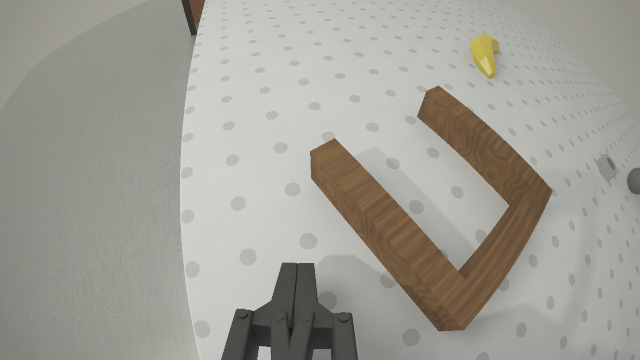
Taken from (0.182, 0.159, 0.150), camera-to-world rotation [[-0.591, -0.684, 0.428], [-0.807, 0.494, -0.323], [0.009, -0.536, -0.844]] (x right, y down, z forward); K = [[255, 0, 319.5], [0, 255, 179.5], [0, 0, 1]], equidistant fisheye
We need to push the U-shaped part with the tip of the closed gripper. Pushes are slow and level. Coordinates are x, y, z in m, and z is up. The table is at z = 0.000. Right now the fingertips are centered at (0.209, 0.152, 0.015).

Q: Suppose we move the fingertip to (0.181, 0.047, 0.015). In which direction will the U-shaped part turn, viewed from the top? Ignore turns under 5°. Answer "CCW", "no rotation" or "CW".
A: no rotation

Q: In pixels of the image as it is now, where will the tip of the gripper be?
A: (456, 206)

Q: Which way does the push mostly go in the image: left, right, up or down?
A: right

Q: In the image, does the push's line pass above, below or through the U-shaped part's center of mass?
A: Through it
